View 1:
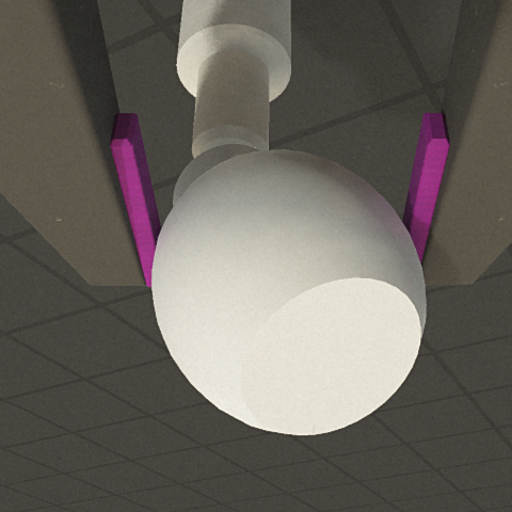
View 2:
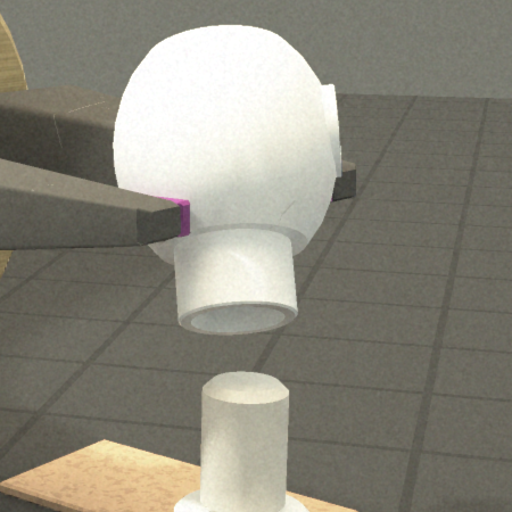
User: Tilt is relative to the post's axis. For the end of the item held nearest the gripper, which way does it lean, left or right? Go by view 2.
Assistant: left
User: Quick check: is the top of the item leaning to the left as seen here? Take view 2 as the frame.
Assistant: Yes.
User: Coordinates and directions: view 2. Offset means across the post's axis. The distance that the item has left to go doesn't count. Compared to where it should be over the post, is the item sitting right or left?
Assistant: left
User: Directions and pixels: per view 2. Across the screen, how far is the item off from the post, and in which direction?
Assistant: 1 mm to the left
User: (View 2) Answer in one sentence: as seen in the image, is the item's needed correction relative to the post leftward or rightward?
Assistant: Its needed correction is rightward.
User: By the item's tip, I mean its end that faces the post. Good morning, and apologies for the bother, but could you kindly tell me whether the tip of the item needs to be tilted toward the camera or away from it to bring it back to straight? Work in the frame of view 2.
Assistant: Away
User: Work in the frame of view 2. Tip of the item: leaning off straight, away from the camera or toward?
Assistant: Toward
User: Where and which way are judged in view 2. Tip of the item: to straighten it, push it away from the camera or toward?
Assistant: Away
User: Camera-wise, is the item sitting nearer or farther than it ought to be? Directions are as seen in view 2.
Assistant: farther
